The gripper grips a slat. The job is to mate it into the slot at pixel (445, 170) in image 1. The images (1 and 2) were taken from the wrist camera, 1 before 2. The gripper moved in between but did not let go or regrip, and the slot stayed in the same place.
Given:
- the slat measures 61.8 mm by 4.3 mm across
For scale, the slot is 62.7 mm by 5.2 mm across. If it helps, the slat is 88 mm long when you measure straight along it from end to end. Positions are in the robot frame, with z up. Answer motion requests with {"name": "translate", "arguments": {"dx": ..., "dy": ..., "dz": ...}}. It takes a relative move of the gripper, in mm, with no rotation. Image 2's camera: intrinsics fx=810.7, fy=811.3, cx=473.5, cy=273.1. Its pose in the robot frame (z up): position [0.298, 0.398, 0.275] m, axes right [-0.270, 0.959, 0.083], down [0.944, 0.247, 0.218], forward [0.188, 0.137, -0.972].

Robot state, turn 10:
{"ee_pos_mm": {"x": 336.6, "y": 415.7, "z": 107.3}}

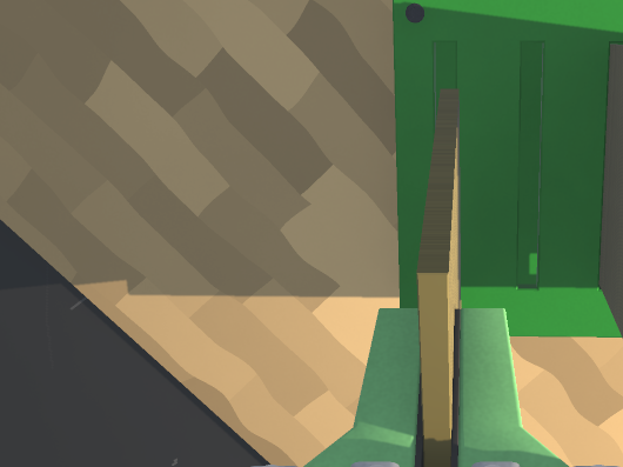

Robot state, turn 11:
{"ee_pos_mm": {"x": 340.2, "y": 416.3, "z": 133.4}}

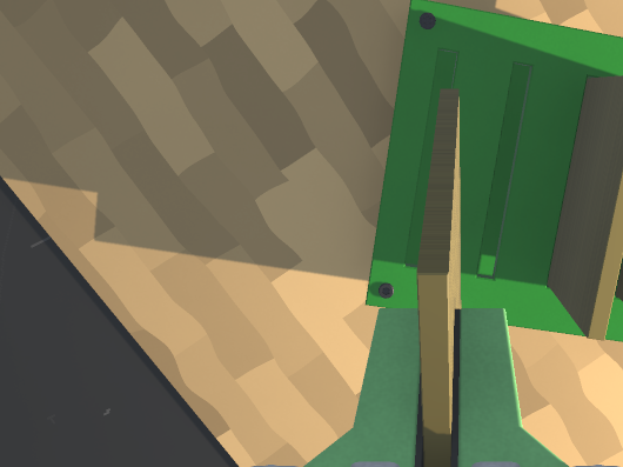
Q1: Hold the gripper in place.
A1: {"name": "translate", "arguments": {"dx": 0.0, "dy": 0.0, "dz": 0.0}}
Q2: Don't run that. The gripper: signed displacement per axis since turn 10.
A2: {"x": 3.6, "y": 0.6, "z": 26.1}
